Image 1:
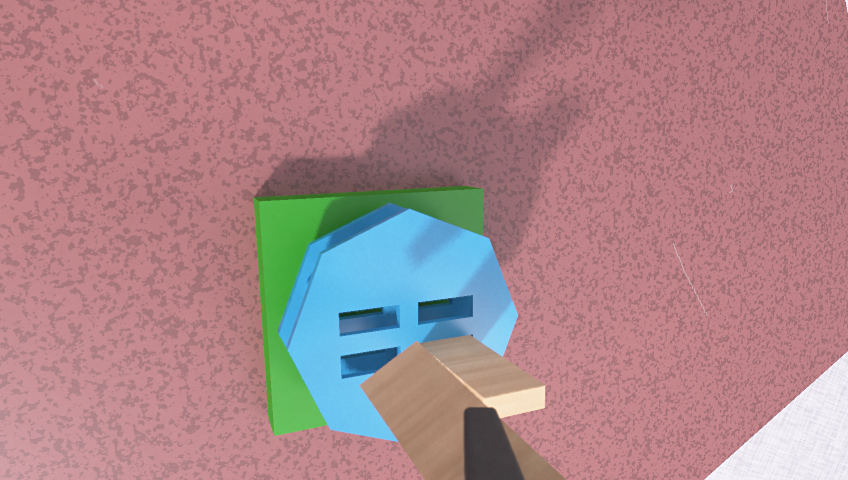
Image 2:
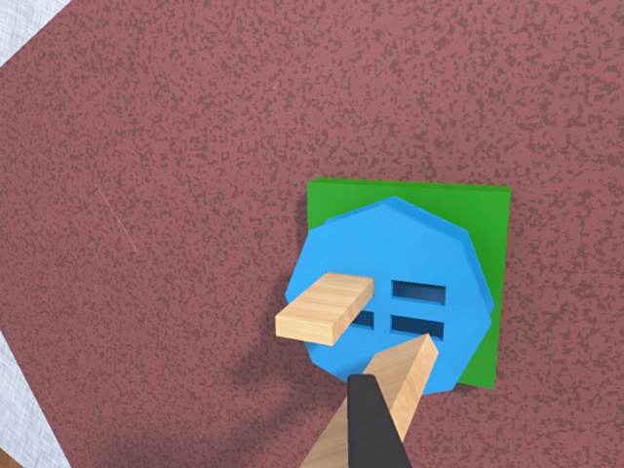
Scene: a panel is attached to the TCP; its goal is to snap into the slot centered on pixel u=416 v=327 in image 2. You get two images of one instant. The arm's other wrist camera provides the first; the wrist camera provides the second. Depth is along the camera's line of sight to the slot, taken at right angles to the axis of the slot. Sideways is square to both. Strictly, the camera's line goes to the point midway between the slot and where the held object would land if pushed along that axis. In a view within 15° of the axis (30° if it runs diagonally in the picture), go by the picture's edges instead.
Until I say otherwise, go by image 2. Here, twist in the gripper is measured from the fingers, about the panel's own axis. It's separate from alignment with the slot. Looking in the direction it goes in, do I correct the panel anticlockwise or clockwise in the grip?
clockwise

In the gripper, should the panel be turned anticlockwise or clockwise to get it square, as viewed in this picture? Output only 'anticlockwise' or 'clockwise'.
clockwise

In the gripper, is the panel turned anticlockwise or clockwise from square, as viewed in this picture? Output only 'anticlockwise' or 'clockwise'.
anticlockwise

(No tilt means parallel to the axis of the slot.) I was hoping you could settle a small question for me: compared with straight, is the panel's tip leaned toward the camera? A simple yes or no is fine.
No

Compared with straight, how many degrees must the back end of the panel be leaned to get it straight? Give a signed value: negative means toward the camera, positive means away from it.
+2°

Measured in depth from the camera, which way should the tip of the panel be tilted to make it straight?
Toward the camera

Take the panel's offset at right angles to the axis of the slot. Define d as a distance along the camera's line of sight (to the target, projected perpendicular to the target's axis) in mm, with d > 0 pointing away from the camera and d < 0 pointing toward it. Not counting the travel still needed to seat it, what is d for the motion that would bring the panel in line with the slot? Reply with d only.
5.3

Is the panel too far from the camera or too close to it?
Too close to the camera, by 5.3 mm.

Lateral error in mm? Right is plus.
0.7 mm

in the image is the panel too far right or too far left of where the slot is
too far right

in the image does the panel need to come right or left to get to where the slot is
left

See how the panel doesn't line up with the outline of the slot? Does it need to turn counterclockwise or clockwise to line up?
clockwise
